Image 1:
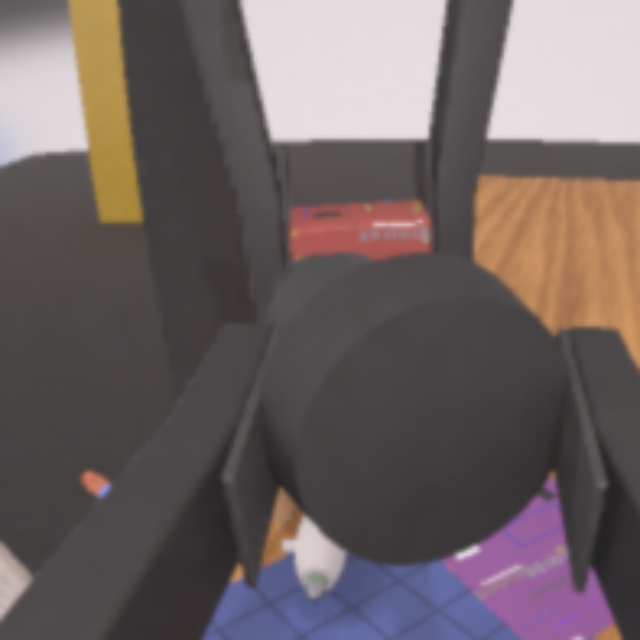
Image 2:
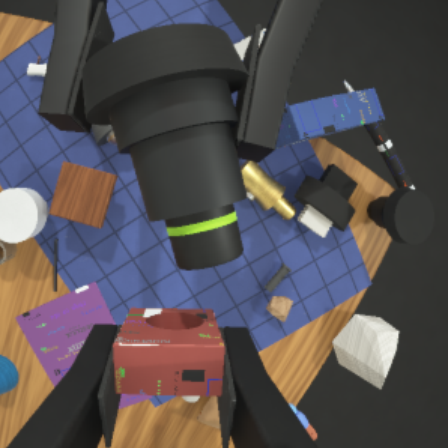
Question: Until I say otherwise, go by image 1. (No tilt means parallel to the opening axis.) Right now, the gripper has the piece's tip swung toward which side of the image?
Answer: Left
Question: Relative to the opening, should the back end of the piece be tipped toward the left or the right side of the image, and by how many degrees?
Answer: Toward the left side, 16 degrees
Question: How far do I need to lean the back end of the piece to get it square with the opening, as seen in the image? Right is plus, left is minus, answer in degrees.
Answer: -16°
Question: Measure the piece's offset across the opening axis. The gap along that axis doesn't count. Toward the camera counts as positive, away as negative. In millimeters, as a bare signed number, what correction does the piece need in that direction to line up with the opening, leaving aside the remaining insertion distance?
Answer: -19.4
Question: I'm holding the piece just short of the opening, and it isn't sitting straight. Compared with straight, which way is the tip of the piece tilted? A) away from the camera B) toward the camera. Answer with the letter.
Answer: A
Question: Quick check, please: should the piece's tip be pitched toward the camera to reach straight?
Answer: Yes
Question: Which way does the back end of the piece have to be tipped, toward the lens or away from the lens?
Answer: Away from the lens
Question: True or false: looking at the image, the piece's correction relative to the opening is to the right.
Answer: True
